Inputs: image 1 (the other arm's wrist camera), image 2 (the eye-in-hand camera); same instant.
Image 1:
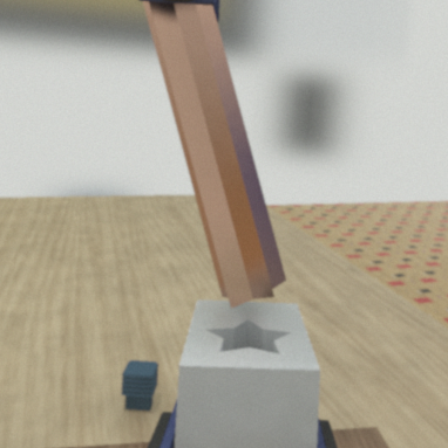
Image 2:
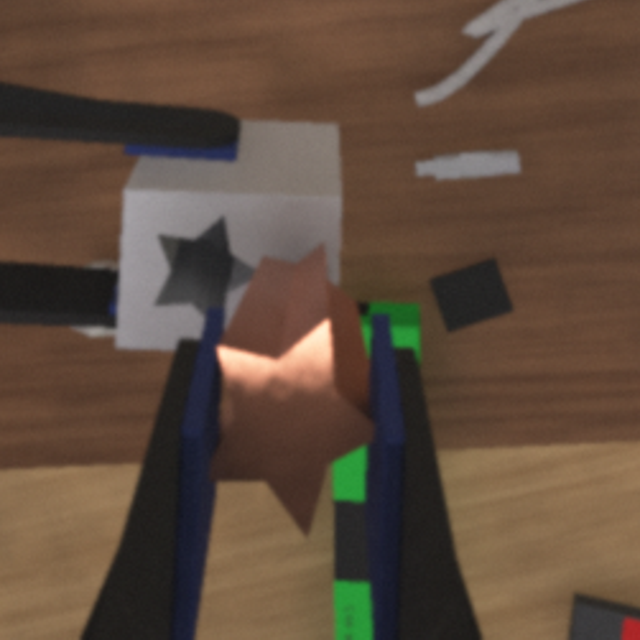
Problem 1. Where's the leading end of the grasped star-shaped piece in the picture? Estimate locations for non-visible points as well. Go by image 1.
(253, 292)

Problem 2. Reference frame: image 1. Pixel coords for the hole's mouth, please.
(248, 336)

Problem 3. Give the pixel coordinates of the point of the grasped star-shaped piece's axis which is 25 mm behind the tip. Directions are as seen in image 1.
(232, 213)

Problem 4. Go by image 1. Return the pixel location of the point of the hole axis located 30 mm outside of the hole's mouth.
(254, 221)

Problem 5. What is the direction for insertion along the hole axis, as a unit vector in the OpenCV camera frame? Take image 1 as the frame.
[-0.05, 1.00, -0.03]

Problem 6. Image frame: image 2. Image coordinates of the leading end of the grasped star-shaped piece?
(302, 296)

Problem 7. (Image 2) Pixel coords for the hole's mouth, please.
(203, 271)

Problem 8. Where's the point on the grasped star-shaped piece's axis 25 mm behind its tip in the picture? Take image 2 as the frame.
(300, 315)

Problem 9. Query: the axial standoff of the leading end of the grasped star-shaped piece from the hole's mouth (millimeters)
5

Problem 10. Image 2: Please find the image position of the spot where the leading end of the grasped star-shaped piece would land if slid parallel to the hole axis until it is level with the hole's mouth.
(302, 283)

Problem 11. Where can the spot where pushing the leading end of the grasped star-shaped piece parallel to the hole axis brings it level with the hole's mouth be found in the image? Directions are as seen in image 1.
(253, 309)

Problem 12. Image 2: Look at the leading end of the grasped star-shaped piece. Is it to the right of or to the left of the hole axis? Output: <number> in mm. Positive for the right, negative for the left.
21

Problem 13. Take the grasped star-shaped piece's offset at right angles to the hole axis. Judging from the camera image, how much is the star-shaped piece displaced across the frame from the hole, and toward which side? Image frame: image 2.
21 mm toward the right

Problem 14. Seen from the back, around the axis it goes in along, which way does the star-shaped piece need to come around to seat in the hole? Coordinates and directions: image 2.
Counterclockwise

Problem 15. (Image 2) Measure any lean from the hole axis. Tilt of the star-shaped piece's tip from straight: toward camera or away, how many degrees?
Away, 18°
